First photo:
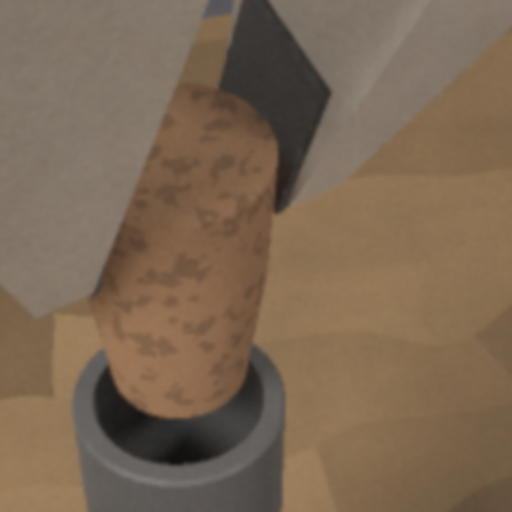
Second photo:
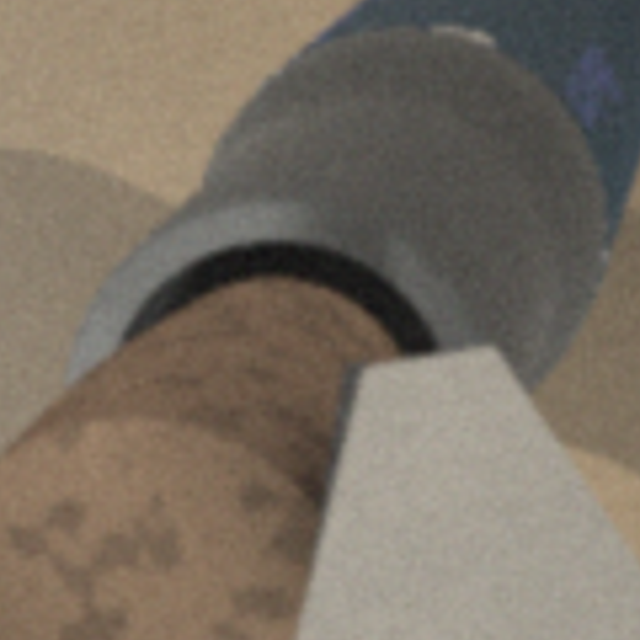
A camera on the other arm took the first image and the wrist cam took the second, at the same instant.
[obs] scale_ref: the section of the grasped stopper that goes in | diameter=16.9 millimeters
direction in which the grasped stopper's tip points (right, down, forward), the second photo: [0.05, -0.15, 0.99]
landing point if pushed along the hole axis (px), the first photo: [180, 388]
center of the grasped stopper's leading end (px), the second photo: [277, 414]
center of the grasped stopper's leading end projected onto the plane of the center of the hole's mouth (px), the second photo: [291, 393]
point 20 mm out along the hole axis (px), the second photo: [194, 537]

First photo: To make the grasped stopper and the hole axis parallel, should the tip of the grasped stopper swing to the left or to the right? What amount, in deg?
0 degrees
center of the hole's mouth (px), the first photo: [178, 396]

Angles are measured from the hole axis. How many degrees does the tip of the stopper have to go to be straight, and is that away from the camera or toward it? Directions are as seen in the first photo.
3°, toward the camera

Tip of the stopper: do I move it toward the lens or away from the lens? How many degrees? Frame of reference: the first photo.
Toward the lens, 3°
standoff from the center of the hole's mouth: 0.38 cm
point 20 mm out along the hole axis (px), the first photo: [169, 253]
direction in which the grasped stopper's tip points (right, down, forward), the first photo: [0.04, 0.63, 0.78]
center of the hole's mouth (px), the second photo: [279, 412]
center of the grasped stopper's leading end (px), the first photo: [179, 363]
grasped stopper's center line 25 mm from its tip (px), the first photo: [170, 179]
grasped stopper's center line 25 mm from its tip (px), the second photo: [157, 611]

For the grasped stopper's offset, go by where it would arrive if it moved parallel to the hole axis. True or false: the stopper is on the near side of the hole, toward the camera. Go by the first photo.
False

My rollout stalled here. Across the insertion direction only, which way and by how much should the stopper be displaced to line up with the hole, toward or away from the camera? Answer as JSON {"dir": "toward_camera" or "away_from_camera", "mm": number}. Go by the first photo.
{"dir": "toward_camera", "mm": 1.1}

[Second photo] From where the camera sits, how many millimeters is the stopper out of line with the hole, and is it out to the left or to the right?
0.6 mm, to the right

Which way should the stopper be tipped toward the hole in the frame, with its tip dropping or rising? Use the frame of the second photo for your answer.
dropping
